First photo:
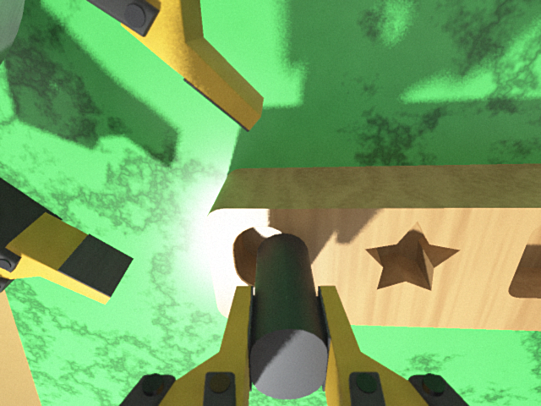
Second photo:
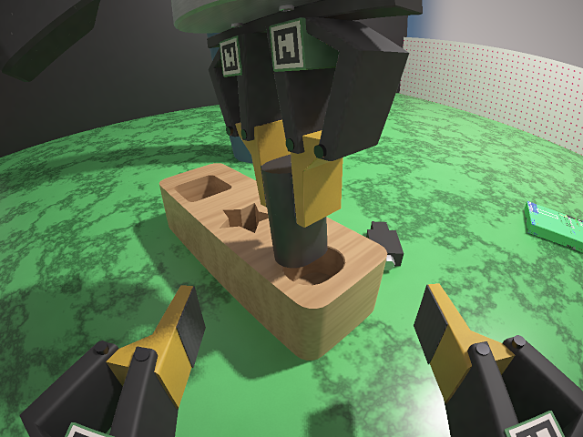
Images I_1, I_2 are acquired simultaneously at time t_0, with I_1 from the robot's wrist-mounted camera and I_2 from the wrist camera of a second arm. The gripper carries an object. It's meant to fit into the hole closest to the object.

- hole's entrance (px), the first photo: (263, 259)
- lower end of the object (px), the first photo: (282, 263)
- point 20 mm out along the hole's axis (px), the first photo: (257, 293)
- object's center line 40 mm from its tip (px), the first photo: (287, 342)
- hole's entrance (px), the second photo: (314, 263)
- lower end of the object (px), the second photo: (301, 251)
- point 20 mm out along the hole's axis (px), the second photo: (315, 230)
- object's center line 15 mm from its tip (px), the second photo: (299, 226)
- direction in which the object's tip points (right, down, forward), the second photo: [0.08, 0.88, 0.47]
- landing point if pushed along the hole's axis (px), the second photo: (301, 256)
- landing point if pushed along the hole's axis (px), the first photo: (282, 258)
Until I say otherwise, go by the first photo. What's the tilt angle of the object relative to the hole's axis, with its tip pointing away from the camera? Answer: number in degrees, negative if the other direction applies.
+3.2
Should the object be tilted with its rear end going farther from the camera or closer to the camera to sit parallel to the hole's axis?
farther
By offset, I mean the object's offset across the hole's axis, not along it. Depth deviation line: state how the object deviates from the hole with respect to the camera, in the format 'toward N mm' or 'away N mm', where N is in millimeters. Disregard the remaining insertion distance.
toward 2.0 mm
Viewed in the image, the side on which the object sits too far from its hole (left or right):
Right
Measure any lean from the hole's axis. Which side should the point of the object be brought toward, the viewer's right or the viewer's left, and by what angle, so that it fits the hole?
The viewer's right, 4.5°
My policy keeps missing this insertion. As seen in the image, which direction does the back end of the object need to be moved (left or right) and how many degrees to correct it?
Left, 4.5 degrees
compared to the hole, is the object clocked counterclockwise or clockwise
clockwise
